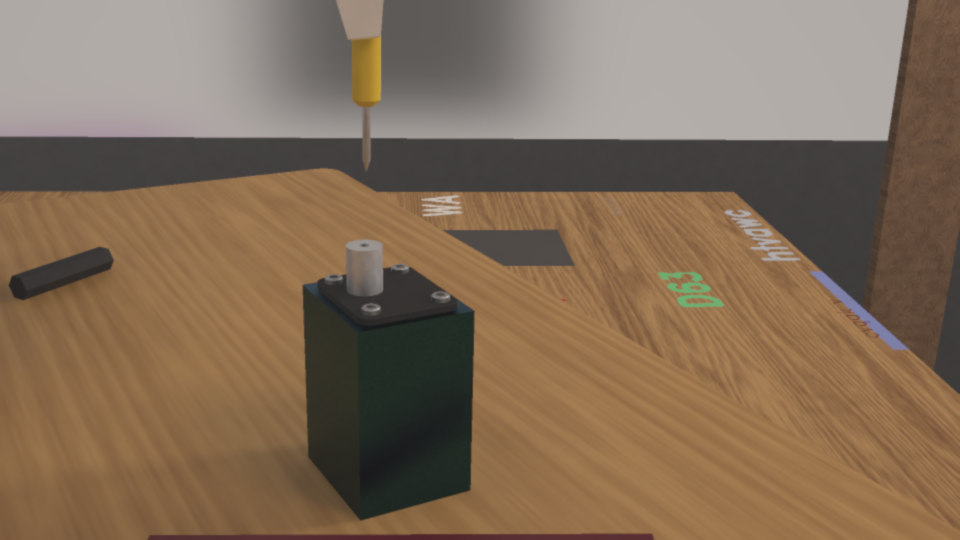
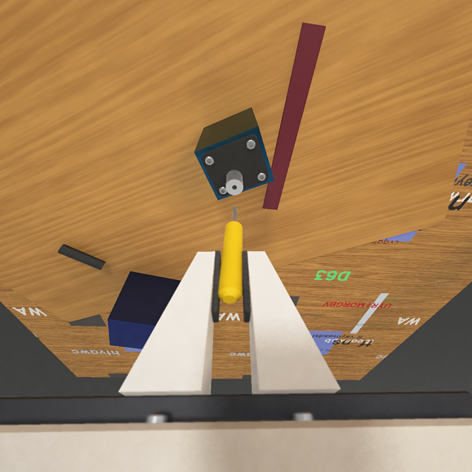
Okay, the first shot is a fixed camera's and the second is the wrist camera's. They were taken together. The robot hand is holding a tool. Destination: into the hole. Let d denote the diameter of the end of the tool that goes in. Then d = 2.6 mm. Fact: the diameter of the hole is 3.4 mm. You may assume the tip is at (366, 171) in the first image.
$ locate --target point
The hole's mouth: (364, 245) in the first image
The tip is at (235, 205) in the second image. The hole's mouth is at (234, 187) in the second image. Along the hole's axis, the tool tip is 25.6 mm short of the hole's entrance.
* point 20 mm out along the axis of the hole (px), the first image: (363, 187)
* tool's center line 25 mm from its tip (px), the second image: (233, 230)
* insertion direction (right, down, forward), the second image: [-0.01, -0.63, 0.78]
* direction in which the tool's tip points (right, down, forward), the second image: [0.03, -0.62, 0.79]
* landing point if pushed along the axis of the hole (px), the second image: (234, 186)
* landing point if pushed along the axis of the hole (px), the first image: (367, 245)
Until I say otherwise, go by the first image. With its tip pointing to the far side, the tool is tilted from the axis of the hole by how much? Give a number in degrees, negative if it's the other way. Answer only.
-2.4
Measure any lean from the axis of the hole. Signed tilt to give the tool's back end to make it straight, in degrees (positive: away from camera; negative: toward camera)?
-2.4°
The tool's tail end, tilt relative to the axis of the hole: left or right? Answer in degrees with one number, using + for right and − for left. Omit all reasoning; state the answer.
0.7
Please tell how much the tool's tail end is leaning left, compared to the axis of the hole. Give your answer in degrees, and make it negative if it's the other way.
-0.7
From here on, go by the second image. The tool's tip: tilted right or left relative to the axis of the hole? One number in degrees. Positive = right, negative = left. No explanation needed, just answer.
2.3
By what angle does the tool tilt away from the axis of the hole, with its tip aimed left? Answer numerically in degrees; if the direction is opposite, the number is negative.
-2.3
